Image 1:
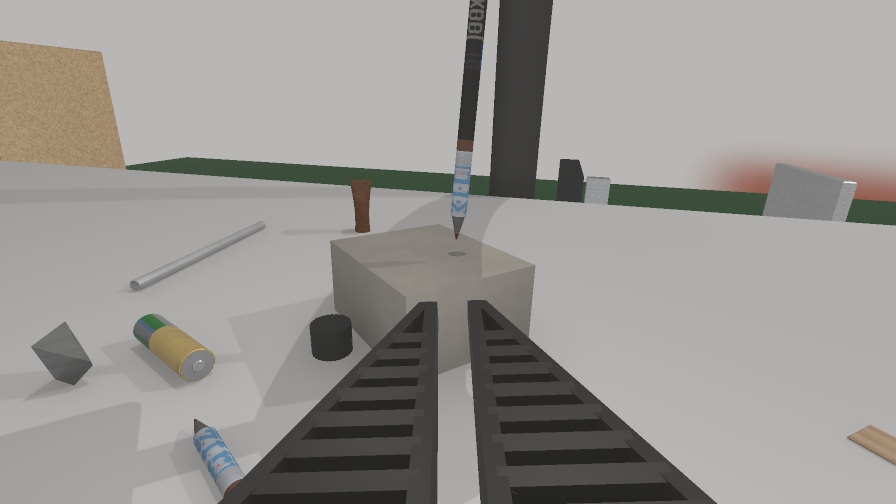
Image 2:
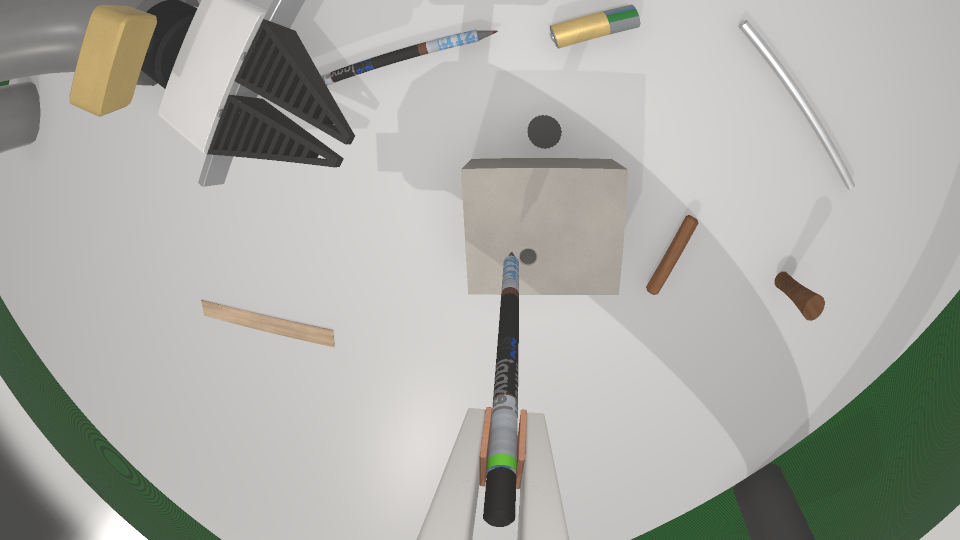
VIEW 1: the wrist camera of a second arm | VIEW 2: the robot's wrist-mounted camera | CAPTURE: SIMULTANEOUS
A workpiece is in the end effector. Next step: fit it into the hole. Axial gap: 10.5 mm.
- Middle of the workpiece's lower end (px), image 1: (456, 239)
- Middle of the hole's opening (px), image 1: (456, 253)
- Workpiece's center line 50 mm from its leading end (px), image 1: (466, 131)
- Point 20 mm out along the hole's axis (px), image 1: (457, 214)
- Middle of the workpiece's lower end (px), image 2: (511, 252)
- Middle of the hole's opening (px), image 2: (528, 257)
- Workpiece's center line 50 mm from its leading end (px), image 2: (509, 305)
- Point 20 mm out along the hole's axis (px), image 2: (528, 271)
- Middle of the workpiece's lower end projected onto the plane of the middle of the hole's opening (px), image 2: (512, 245)
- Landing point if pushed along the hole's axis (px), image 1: (455, 260)
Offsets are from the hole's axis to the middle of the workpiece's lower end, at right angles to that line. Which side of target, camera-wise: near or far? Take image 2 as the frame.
Near.
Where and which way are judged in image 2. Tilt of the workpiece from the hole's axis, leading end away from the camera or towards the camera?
Towards
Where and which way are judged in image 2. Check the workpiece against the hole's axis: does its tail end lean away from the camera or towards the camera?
Away
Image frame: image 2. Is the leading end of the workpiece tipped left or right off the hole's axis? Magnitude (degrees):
Left, 1°
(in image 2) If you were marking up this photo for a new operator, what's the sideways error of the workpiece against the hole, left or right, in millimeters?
Left, 8.7 mm
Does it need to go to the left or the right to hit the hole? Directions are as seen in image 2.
right
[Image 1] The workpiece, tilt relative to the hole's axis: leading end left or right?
Left
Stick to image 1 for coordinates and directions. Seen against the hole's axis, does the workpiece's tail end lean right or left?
Right
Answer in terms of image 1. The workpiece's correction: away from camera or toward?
Away from the camera.
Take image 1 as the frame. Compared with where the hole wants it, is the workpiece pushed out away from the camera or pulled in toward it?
Pulled in
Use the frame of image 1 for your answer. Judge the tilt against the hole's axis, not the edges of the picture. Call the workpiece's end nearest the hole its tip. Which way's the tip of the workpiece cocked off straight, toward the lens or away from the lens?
Toward
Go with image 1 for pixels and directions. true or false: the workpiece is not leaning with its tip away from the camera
true
